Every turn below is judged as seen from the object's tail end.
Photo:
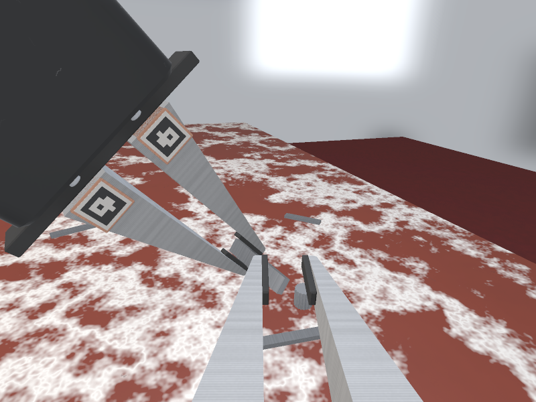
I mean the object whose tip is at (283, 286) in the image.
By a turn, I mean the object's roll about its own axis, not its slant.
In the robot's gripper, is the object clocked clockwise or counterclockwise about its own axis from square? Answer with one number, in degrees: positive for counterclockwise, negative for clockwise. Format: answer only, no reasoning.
-14
